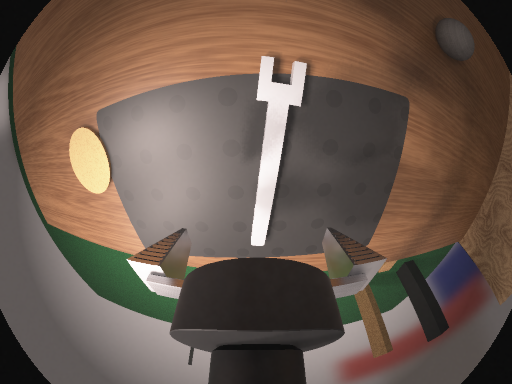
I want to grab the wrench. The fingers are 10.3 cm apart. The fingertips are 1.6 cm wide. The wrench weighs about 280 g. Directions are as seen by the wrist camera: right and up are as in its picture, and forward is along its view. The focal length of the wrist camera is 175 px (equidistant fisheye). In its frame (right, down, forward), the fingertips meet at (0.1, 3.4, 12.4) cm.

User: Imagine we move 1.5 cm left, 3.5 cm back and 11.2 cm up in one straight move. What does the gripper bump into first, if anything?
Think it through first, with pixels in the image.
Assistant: Path of the gripper's tip: (256, 238) to (233, 66)
Height above the table: 6.5 cm to 3.9 cm
Nothing is in the way.
Answer: Nothing

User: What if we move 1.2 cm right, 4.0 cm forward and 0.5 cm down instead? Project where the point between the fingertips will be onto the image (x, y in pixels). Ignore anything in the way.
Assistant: (269, 232)

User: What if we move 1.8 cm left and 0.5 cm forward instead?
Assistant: (233, 236)

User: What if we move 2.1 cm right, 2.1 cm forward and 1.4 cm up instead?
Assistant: (281, 215)

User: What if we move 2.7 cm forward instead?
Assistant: (256, 230)

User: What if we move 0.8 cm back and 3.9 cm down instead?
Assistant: (256, 289)

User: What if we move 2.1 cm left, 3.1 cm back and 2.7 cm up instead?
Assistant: (219, 205)
